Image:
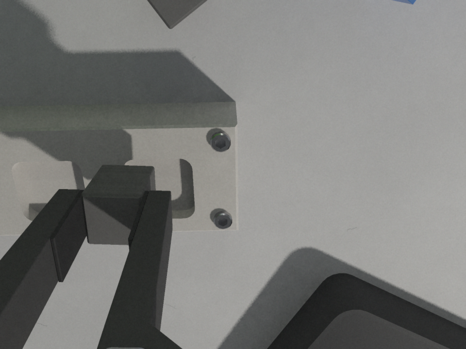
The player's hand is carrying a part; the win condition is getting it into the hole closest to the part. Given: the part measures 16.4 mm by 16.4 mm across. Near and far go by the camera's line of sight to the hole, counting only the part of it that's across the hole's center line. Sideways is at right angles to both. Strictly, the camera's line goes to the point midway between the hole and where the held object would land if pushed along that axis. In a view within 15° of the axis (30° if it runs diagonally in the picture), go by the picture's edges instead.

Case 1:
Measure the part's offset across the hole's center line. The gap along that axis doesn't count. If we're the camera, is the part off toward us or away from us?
toward us
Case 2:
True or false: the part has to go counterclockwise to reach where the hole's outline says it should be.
True.
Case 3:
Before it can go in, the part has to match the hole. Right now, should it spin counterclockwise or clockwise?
counterclockwise
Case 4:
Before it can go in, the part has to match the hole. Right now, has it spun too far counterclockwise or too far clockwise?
clockwise
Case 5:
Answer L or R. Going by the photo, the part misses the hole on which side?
L
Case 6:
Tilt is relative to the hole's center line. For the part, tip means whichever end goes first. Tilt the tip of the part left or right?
Left
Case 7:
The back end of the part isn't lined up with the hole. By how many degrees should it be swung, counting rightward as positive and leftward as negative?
+2°
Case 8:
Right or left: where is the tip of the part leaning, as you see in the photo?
right
